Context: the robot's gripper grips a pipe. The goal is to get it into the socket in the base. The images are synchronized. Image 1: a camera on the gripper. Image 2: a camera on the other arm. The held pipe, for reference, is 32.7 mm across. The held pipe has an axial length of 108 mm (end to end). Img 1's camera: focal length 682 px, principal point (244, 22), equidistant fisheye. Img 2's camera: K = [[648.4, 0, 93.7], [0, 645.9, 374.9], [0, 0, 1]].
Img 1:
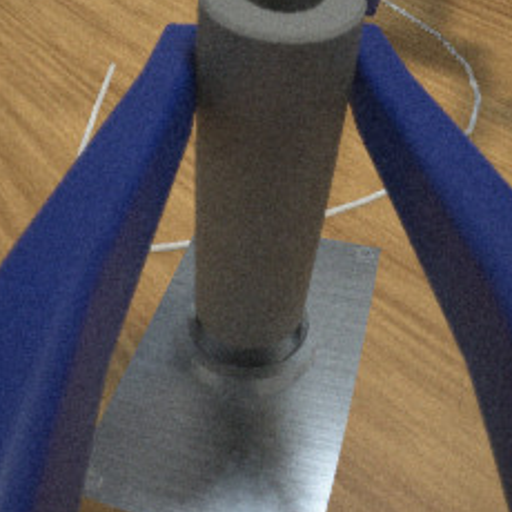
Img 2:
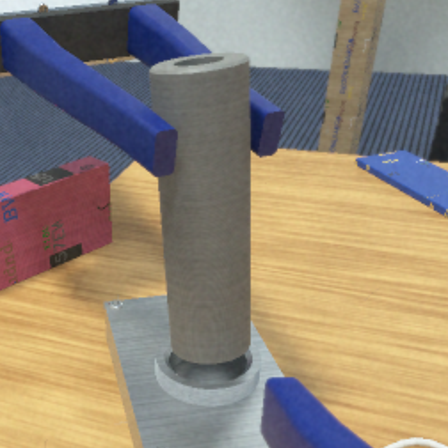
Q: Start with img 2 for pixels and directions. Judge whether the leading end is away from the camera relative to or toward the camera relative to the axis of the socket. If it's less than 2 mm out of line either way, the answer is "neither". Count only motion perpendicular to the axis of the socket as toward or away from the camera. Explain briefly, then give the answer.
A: Img 2: leading end at (210, 343), socket at (207, 356)
Img 1: leading end at (249, 301), socket at (248, 320)
Let g be the gap along the axis, d the offset away from img 2's camera, and s the offset to the right in img 2
s ≈ 0.7 mm
In img 2 it looks 5.6 mm out along the axis: 0.8 g + 0.59 d = 5.6
In img 1 it looks 5.8 mm out along the axis: 0.61 g - 0.68 d + 0.4 s = 5.8
Solving: g = 7.8 mm, d = -1.1 mm
=> neither
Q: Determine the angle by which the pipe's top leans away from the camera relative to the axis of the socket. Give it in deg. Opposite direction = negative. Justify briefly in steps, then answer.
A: If it were straight, the pipe would be seen about 55° from end-on
It's seen about 60° from end-on
Its top leans 60 - 55 = 5° away from the camera, so its leading end points toward the camera
=> +5
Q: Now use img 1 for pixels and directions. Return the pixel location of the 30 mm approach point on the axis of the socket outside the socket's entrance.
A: (252, 254)
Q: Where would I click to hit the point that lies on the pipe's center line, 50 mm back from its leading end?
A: (261, 192)
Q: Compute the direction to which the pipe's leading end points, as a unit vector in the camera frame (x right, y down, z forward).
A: [-0.06, 0.83, 0.56]
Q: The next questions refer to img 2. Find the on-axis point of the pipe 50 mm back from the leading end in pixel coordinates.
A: (205, 228)
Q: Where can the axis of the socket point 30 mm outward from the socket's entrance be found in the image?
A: (211, 296)
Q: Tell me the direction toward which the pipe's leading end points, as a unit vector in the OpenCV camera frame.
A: [0.13, 0.84, 0.53]
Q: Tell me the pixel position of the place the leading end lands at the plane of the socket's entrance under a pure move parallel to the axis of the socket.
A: (209, 358)
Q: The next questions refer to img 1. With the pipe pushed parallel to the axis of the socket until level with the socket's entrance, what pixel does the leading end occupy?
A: (248, 317)
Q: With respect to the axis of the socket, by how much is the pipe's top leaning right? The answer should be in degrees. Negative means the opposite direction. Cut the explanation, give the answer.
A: +2
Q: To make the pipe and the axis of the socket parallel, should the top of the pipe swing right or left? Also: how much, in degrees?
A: Left, 2 degrees
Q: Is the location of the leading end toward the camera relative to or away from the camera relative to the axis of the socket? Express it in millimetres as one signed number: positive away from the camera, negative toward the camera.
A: +1.3
